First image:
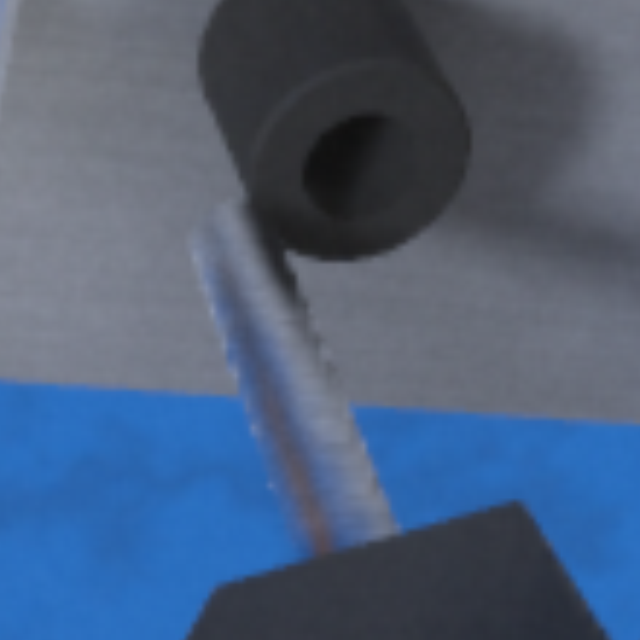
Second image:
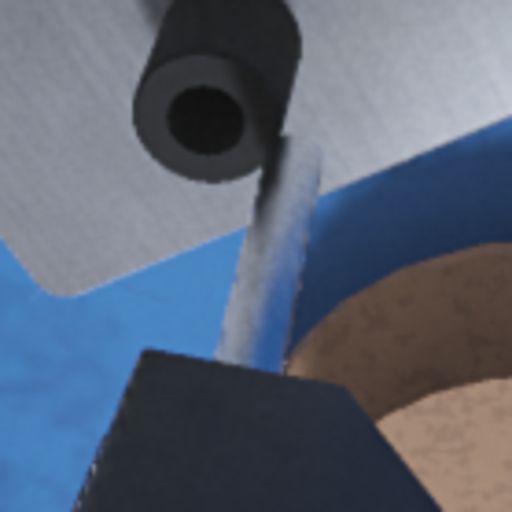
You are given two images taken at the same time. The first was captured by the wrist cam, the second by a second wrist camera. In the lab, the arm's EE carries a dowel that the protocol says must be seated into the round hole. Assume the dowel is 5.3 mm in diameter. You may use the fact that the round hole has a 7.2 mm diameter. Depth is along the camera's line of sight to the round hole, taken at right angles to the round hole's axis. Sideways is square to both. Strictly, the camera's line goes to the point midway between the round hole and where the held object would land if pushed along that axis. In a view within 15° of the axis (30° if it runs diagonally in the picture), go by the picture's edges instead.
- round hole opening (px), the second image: [205, 121]
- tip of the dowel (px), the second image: [294, 157]
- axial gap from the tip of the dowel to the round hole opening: 0.2 mm
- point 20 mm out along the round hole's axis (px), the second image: [162, 257]
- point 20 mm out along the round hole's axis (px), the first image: [462, 373]
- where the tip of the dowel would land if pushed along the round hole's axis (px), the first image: [231, 234]
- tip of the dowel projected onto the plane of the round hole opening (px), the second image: [295, 156]
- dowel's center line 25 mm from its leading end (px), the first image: [333, 506]
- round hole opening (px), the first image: [361, 167]
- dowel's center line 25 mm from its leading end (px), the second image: [253, 341]
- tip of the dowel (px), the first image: [231, 236]
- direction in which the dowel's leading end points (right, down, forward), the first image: [-0.21, -0.71, 0.67]
